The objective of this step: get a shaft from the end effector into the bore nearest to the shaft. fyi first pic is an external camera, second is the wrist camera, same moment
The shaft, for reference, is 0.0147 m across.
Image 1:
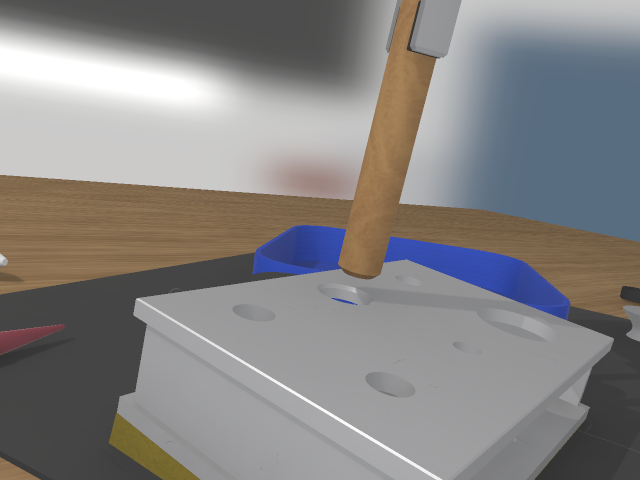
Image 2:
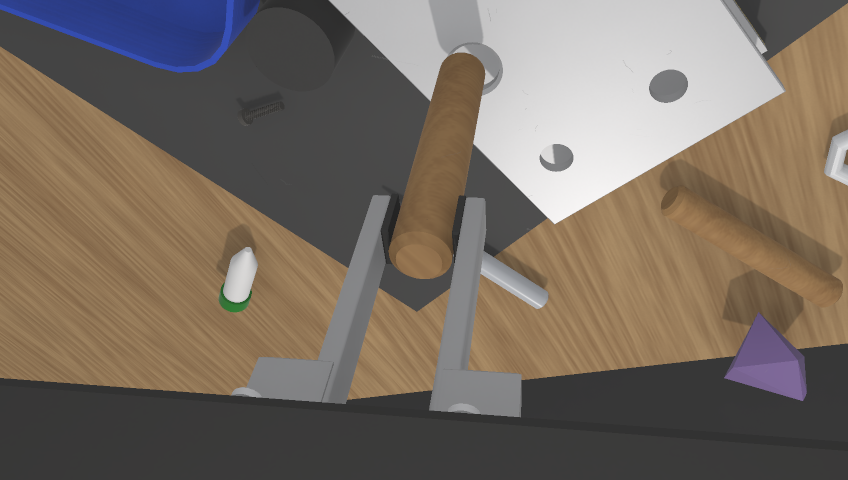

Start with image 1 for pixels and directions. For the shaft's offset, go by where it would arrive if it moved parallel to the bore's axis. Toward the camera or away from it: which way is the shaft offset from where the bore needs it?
Away
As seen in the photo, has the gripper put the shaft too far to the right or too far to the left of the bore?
It has put it too far to the right.
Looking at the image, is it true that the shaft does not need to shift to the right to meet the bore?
Yes
